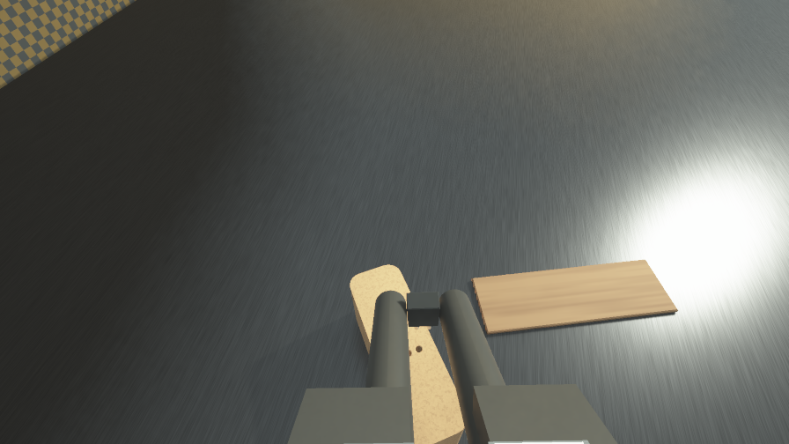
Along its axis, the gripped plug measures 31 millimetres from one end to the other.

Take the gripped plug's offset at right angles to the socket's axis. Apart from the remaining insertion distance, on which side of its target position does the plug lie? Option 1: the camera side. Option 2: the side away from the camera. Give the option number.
2
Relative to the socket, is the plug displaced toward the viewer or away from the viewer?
Away from the viewer
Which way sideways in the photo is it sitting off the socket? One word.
right
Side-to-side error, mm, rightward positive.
3 mm
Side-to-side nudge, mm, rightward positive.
-3 mm
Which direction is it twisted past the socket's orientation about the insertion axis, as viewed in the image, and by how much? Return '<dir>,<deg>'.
clockwise,21
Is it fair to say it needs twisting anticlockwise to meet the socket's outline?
Yes
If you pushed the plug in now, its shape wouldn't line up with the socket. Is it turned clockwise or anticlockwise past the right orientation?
It's turned clockwise past it.
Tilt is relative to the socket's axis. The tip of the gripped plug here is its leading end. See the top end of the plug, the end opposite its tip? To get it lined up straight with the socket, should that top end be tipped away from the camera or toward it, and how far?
Away from the camera, 9 degrees.
